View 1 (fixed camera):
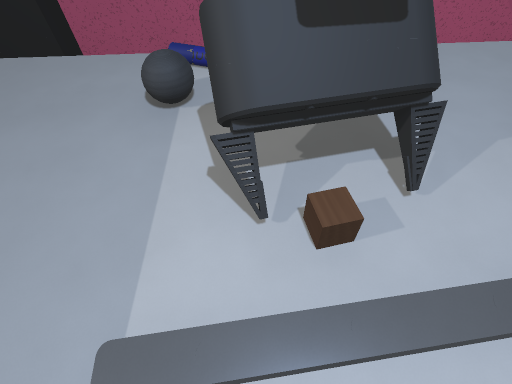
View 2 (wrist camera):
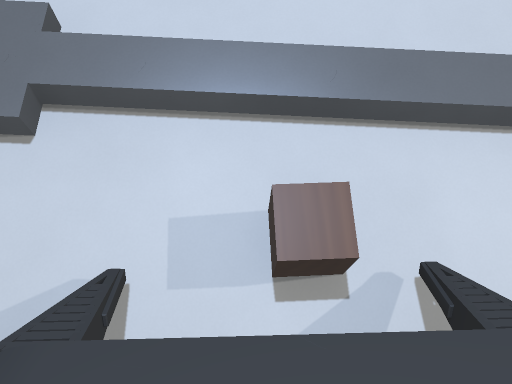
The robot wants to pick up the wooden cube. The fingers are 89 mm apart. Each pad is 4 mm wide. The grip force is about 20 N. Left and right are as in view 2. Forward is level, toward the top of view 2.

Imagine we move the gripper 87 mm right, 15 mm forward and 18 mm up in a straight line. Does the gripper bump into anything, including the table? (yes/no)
yes
